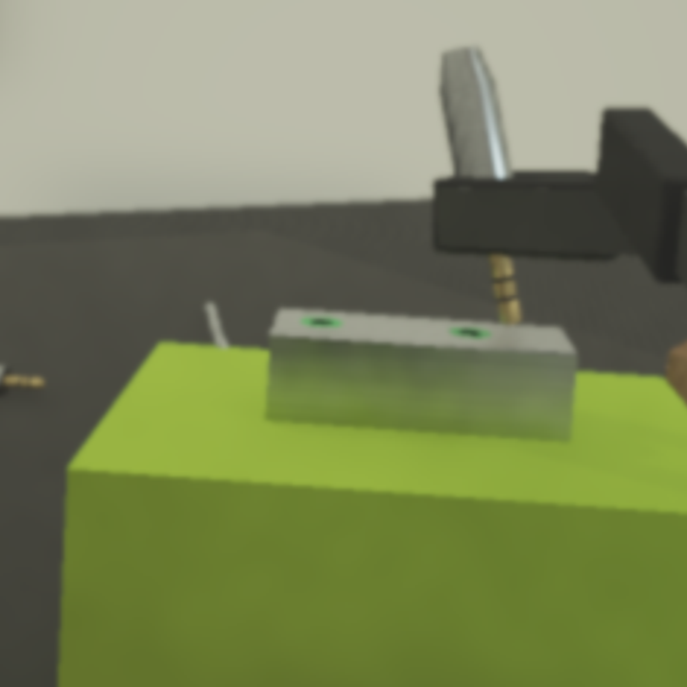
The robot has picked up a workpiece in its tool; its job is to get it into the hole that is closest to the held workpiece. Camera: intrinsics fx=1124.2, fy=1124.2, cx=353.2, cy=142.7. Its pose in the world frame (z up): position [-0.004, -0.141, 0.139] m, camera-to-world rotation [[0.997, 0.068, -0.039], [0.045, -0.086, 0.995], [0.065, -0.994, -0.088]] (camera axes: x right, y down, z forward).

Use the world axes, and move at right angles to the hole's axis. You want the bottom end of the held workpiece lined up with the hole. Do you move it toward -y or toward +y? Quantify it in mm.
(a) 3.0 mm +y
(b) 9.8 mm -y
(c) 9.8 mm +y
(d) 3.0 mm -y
d
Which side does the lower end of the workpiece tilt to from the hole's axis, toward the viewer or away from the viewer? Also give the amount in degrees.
6° toward
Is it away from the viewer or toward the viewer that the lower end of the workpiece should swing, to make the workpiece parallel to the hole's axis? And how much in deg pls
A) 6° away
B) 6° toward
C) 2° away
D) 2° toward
A
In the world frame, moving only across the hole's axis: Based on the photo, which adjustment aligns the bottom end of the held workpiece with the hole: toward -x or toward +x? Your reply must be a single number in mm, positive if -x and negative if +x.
7.4
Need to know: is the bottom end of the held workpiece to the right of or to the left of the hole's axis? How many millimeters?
7.1 mm right
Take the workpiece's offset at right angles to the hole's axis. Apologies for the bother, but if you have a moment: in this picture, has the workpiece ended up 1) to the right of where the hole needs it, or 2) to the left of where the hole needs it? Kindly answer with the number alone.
1
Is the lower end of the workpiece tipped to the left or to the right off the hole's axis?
right
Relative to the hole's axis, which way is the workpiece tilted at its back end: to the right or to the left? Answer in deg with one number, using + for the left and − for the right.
15
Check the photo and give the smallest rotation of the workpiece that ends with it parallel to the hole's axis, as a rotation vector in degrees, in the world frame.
[7, 14, 0]
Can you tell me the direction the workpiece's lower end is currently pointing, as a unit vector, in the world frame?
[0.25, -0.13, -0.96]
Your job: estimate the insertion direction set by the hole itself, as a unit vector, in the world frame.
[0.00, 0.00, -1.00]
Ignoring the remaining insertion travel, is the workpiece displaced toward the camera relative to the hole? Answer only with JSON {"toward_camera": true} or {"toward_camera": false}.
{"toward_camera": false}
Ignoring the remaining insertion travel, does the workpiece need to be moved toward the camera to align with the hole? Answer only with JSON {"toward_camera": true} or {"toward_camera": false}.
{"toward_camera": true}
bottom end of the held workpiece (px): (511, 324)
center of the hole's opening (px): (470, 332)
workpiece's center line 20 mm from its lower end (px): (490, 213)
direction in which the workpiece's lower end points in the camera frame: [0.18, 0.98, -0.05]
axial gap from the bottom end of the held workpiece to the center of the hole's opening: 1.2 mm
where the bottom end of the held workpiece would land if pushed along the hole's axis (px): (510, 331)
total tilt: 16°
